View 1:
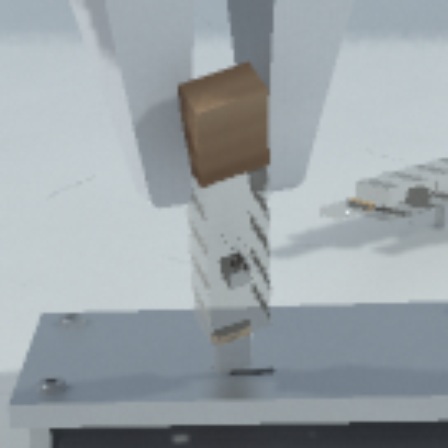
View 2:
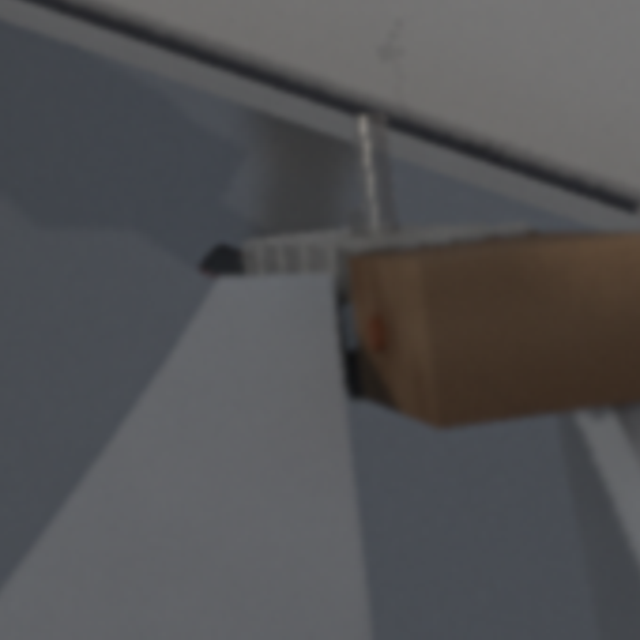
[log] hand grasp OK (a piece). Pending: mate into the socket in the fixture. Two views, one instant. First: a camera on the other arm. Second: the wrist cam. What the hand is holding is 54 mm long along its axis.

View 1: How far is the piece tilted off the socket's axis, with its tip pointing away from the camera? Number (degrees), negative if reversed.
31
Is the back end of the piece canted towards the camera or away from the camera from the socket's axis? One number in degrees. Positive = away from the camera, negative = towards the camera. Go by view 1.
-31
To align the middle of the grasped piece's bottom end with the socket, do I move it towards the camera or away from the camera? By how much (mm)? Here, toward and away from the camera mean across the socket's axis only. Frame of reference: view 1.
0.4 mm away
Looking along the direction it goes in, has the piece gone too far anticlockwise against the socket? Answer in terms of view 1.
Yes
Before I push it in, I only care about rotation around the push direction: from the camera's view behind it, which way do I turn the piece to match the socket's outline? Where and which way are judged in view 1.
Clockwise
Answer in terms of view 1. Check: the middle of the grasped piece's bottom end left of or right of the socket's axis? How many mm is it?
2.4 mm left
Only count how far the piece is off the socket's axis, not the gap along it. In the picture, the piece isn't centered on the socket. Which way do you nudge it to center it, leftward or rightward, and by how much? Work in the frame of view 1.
Rightward, 2.4 mm
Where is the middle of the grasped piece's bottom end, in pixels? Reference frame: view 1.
[234, 367]
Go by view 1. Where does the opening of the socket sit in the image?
[251, 371]
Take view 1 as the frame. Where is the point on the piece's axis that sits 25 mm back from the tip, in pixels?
[229, 249]
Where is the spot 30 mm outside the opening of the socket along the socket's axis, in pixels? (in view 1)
[241, 165]
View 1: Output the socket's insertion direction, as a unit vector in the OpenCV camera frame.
[0.09, 0.95, 0.28]
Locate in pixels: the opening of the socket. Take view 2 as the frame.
[252, 272]
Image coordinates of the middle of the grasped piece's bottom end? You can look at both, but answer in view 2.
[290, 285]
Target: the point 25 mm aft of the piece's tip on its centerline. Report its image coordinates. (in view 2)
[376, 300]
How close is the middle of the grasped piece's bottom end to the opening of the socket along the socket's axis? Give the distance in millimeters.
0.9 mm
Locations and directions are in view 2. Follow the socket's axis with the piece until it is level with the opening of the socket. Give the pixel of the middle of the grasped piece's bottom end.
[289, 278]
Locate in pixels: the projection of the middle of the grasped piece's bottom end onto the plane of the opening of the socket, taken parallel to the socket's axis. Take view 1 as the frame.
[234, 373]
